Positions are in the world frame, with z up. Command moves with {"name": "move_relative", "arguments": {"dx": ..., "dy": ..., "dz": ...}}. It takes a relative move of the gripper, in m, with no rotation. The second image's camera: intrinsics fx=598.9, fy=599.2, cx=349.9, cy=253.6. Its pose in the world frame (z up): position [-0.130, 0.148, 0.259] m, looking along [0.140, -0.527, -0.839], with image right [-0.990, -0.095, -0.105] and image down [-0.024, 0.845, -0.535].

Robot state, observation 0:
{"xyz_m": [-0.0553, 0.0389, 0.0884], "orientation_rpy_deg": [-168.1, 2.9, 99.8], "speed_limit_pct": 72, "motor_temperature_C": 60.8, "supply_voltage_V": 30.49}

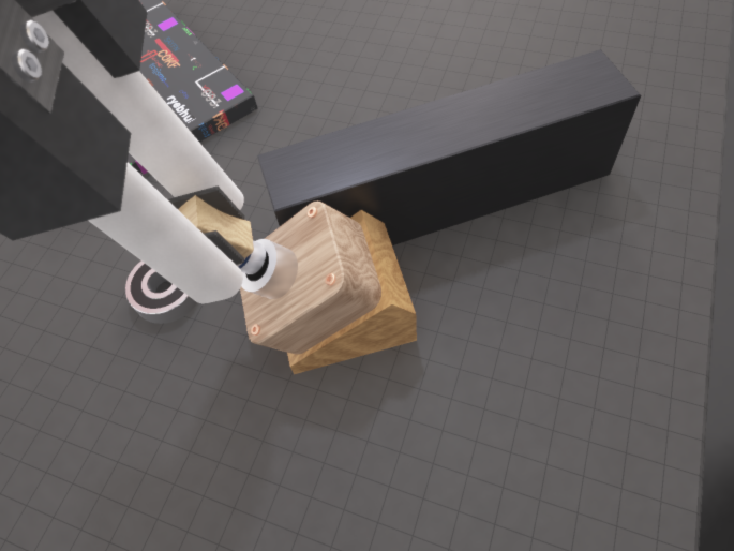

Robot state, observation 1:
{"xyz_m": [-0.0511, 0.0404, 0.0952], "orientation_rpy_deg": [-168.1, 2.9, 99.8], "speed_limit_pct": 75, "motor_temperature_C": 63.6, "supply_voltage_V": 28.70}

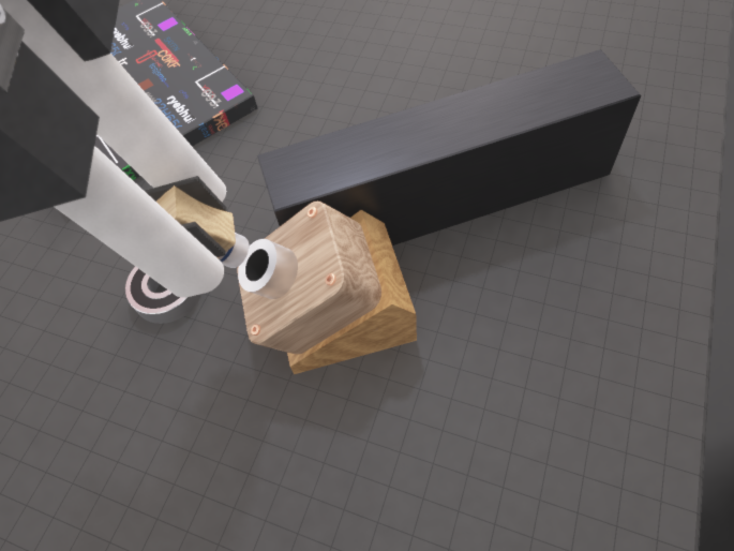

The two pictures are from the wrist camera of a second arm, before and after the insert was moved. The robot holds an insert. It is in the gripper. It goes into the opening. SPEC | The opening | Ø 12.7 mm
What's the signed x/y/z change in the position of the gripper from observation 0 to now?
[0.0042, 0.0015, 0.0068]
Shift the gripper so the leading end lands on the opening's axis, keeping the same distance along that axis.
{"name": "move_relative", "arguments": {"dx": -0.0007, "dy": 0.0022, "dz": -0.0001}}
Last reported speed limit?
75%
